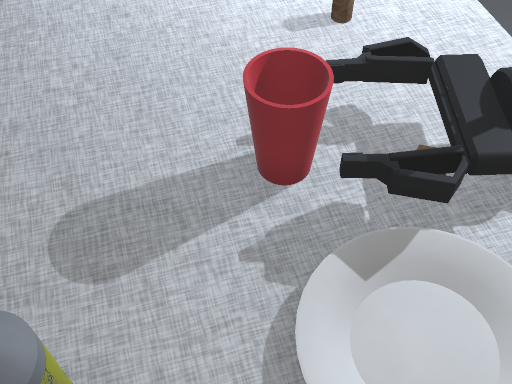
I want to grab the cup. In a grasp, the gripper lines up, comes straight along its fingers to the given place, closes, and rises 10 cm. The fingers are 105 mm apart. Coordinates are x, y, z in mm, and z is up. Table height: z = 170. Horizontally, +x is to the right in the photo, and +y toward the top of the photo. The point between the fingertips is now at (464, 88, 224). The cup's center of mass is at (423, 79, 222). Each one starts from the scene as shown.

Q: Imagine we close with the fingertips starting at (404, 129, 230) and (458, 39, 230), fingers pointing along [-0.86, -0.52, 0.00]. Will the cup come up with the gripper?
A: Yes.

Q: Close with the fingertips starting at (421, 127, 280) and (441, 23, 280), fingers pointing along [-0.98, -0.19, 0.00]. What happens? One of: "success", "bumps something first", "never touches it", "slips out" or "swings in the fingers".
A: success
